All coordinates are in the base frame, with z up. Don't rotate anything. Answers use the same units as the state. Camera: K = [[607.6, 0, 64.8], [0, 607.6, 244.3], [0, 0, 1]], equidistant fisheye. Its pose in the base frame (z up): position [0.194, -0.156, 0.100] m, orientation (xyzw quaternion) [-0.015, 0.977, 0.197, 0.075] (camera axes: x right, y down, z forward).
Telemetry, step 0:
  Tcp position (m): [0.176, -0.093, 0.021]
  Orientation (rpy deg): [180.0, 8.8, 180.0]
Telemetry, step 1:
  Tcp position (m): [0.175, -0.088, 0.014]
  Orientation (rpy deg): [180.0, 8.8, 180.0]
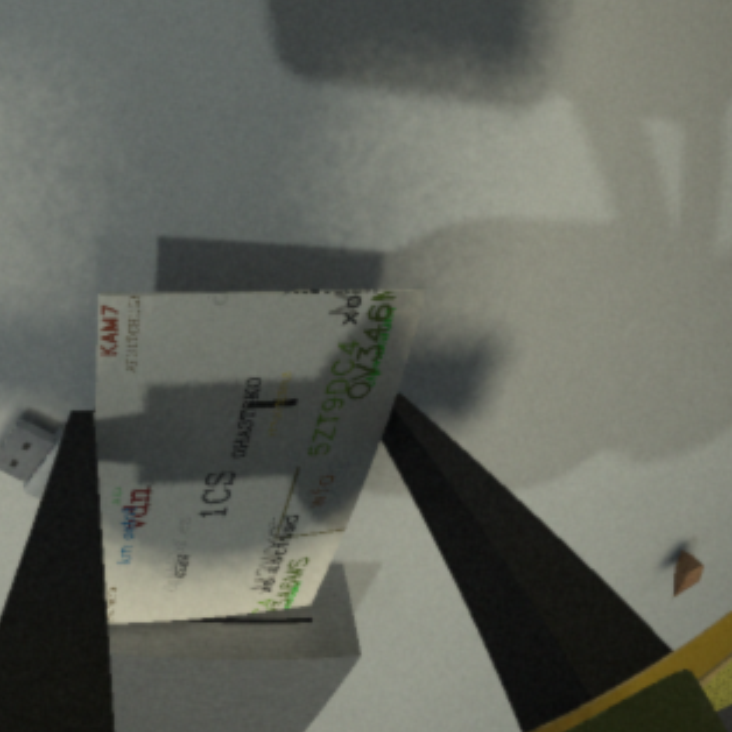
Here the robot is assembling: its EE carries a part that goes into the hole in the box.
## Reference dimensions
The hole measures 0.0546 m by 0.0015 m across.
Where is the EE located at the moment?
[0.175, -0.088, 0.014]
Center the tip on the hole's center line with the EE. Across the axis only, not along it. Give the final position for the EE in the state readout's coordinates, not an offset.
[0.175, -0.088, 0.014]
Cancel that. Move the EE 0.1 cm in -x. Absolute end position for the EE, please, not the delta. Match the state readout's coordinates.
[0.174, -0.088, 0.014]
